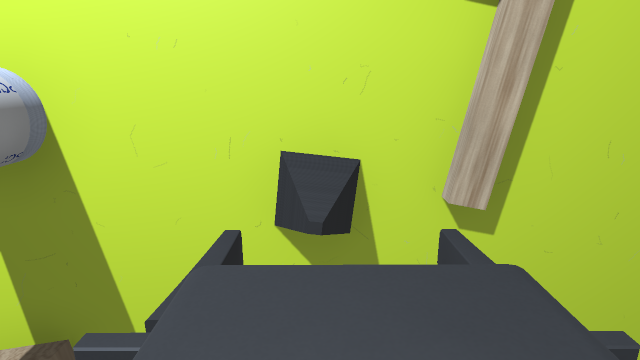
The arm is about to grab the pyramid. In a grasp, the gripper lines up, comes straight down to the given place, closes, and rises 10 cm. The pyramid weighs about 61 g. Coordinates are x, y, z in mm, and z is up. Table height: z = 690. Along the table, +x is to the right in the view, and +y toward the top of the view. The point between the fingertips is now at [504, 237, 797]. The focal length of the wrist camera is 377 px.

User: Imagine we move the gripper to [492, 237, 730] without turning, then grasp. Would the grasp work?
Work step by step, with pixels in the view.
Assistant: Open fingertips: [245, 198] and [382, 197]
Their height above the table: 40 mm
Way in: clear.
The fingers overlap it by 22 mm from their tips.
Width at the pads: 23 mm
Once gripped, the pads press on it about 20° from head-on.
Weight: about 61 g
Center of mass: [316, 201], 7 mm horizontally from the middle of where it's gripped
The pads can hold that.
Answer: Yes.
